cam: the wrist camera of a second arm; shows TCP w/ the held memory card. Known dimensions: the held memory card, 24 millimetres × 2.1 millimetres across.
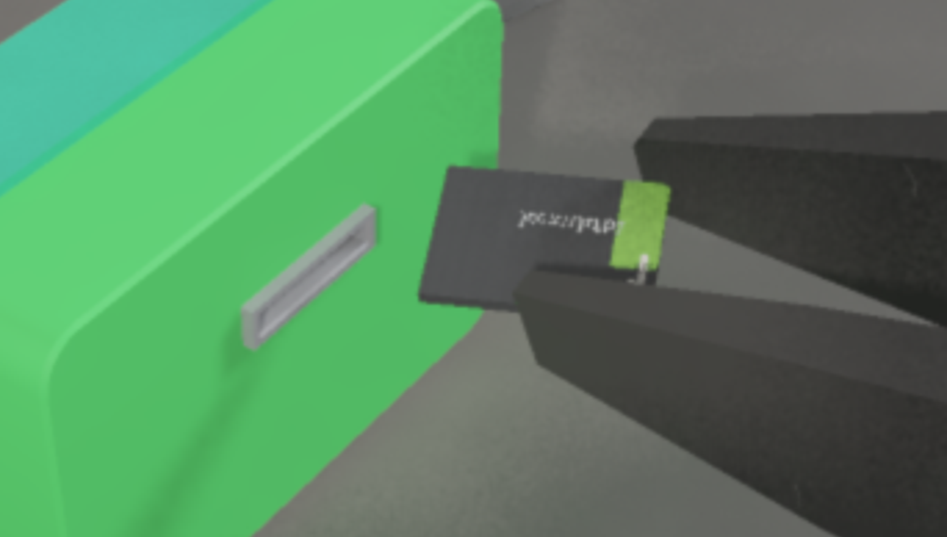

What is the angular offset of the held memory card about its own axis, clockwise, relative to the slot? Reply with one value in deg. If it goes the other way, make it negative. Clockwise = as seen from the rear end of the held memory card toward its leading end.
-12
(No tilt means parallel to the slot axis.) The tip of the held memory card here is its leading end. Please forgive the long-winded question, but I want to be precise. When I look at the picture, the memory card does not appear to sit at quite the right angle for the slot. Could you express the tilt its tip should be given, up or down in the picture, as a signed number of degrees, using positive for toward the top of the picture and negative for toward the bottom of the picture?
+18°
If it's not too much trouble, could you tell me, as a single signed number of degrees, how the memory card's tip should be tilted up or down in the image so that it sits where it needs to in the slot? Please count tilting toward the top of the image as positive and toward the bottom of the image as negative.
+18°
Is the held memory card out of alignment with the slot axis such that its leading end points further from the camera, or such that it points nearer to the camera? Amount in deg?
nearer, 16°
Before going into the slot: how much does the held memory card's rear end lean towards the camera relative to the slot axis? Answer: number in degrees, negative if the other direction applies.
-16
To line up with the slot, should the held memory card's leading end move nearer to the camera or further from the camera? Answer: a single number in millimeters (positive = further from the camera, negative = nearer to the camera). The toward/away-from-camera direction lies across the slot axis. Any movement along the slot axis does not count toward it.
-0.9
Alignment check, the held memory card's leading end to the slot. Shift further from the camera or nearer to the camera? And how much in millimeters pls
nearer, 0.9 mm
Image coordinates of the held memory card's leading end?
[432, 232]
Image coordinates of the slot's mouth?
[316, 278]
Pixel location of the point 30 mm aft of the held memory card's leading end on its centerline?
[645, 252]
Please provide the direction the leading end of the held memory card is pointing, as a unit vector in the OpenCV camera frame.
[-0.98, -0.10, 0.18]
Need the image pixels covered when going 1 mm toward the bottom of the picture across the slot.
7.0
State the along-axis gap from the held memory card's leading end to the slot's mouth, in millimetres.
13.5 mm
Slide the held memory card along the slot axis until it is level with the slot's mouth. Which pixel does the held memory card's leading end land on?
[355, 198]
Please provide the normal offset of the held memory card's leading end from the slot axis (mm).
12.8 mm
